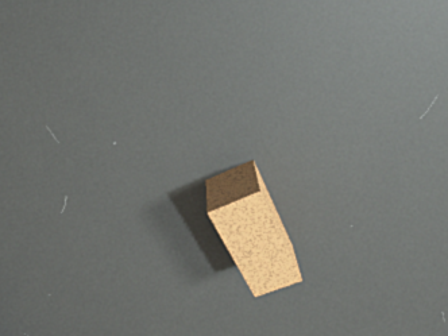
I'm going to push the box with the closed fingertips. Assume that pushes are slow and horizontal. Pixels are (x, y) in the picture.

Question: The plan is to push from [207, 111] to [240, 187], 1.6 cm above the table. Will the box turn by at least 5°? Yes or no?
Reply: No
